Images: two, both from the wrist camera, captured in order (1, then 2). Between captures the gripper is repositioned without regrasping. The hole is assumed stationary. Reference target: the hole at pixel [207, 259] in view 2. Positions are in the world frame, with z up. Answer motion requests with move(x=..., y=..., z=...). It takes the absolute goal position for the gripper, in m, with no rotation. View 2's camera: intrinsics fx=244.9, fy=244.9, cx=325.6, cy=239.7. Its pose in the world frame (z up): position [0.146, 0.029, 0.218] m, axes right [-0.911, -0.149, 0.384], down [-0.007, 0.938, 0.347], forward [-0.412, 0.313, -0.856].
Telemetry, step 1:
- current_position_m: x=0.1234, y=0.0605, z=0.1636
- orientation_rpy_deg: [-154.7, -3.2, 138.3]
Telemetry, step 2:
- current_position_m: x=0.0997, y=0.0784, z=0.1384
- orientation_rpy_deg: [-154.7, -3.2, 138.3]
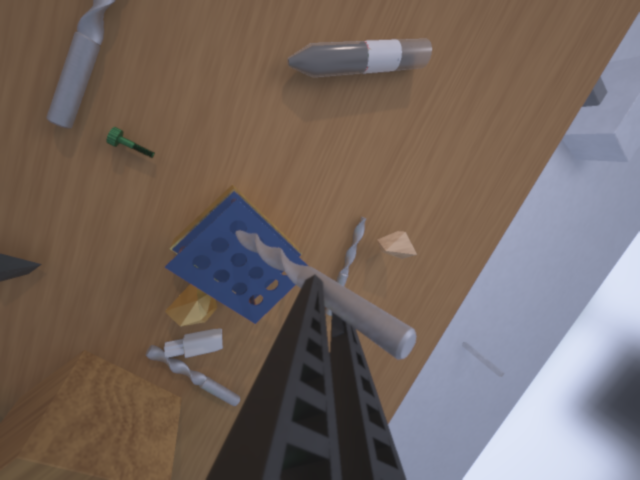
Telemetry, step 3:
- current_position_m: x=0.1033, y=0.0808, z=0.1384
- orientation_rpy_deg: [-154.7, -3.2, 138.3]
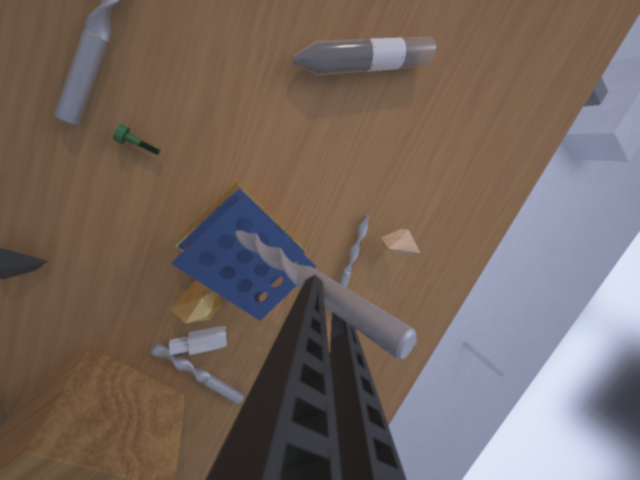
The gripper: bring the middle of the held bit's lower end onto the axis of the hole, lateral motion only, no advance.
move(x=0.1238, y=0.1018, z=0.1384)
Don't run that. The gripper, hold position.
move(x=0.1033, y=0.0808, z=0.1384)
